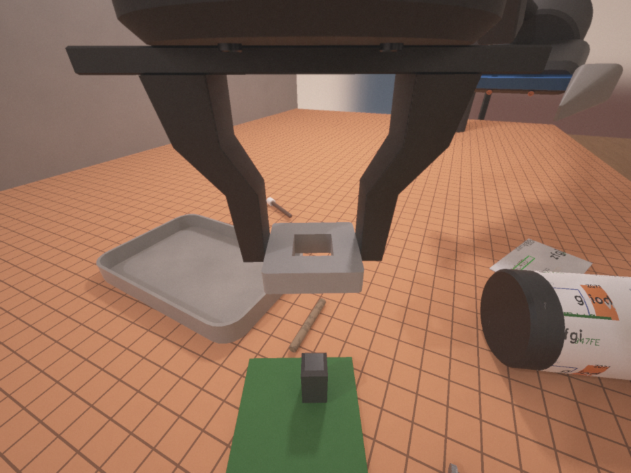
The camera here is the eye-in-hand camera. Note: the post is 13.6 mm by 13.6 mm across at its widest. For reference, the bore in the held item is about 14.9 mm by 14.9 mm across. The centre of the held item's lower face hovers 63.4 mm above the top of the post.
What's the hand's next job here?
It's lined up and straight, so guide it straight on.
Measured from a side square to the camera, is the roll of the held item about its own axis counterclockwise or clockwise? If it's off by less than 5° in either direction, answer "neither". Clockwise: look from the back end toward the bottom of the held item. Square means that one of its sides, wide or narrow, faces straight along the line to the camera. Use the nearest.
neither
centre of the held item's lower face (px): [312, 264]
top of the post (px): [314, 361]
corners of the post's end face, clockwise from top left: [305, 353], [323, 353], [323, 370], [304, 370]
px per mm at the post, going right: 1.9
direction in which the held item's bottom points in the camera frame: [0.01, 0.85, 0.53]
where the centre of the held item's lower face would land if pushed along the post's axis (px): [314, 361]
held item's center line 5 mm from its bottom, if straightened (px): [312, 253]
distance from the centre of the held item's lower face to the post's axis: 0 mm
